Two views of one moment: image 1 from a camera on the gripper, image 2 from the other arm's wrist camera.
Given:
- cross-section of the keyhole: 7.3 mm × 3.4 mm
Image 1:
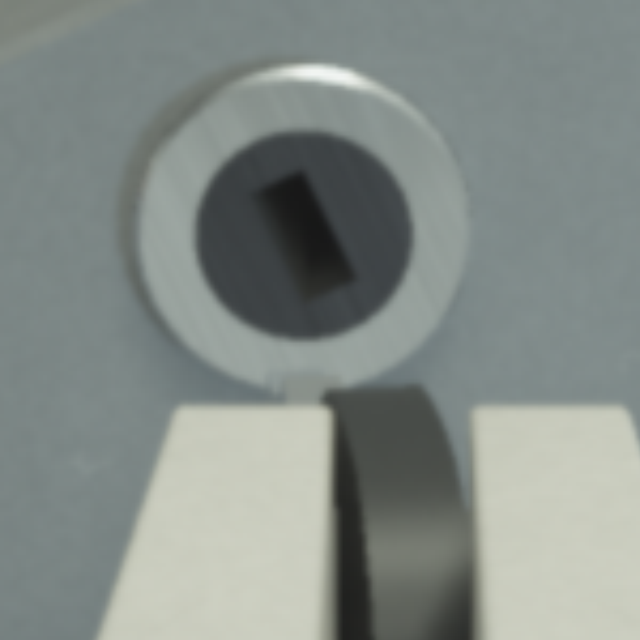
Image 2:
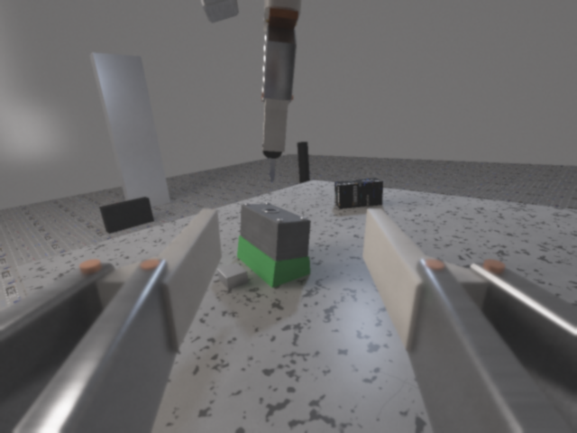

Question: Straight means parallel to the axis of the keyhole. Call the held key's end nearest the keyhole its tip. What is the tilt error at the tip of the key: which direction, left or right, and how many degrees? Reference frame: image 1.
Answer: Left, 6.2°
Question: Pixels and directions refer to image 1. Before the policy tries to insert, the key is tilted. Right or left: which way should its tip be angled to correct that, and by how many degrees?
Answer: Right, 6.2 degrees
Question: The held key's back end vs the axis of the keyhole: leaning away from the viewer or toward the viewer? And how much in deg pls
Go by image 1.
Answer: toward, 0.5°
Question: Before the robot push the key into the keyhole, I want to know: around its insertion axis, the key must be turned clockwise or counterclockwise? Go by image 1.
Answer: Counterclockwise
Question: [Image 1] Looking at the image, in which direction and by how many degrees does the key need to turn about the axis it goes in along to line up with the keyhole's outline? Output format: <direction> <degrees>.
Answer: counterclockwise 25.1
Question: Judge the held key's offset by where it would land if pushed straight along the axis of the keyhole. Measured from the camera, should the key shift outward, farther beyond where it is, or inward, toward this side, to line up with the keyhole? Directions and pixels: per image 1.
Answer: Outward
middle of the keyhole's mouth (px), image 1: (303, 236)
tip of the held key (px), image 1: (294, 389)
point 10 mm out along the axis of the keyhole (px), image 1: (303, 288)
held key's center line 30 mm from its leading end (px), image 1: (373, 623)
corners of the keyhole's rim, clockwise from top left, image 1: (248, 193), (303, 168), (358, 279), (304, 303)
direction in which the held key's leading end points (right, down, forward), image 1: [-0.14, -0.35, 0.93]
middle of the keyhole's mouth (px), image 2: (270, 210)
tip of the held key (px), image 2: (271, 182)
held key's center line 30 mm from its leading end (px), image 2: (272, 153)
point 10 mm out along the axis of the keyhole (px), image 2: (271, 200)
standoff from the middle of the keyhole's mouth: 30.1 mm
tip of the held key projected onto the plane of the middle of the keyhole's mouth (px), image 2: (269, 210)
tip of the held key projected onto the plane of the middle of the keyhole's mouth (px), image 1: (295, 218)
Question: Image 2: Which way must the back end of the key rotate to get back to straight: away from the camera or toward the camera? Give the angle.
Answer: Toward the camera, 6.1°
